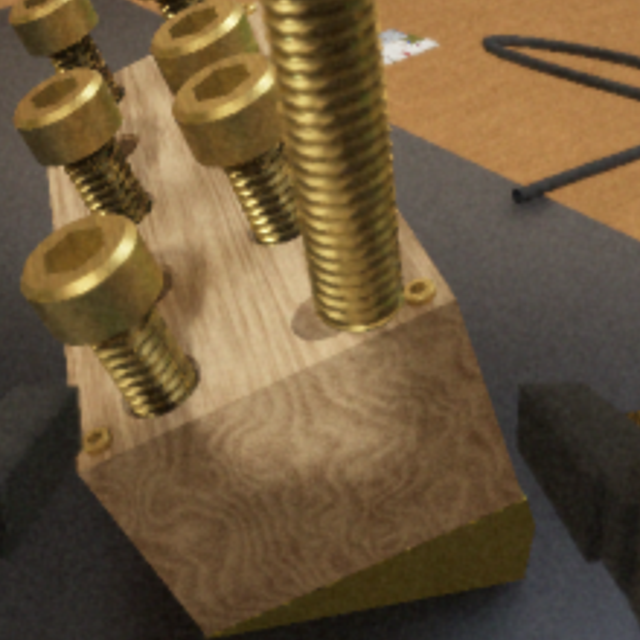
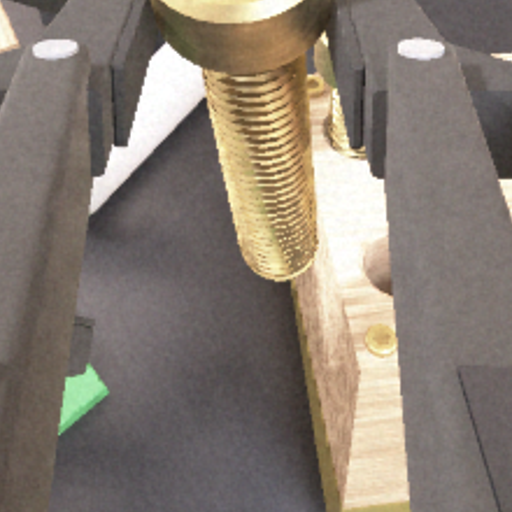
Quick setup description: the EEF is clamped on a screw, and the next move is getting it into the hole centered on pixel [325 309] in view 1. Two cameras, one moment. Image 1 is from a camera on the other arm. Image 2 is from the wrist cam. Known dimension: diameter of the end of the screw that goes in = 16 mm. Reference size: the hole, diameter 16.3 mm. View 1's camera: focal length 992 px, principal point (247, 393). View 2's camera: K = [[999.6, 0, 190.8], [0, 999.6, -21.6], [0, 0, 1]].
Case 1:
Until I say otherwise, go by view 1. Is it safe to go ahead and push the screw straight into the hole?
No. Tilt the screw's back end 11° to the left and 6° further from the camera, pivoting on its tip. Move the screw 6 mm to the left and 28 mm further from the camera. Then push it straight in.
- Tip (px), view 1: (359, 303)
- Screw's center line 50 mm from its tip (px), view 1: (323, 34)
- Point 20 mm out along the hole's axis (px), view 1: (291, 234)
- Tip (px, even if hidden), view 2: (279, 244)
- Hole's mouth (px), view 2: (400, 262)
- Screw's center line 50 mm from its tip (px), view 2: (261, 117)
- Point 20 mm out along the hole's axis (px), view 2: (409, 205)
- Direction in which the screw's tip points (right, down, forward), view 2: [0.13, 0.62, 0.78]
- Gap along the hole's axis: 20 mm
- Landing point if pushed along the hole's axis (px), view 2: (278, 299)
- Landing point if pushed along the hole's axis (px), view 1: (391, 379)
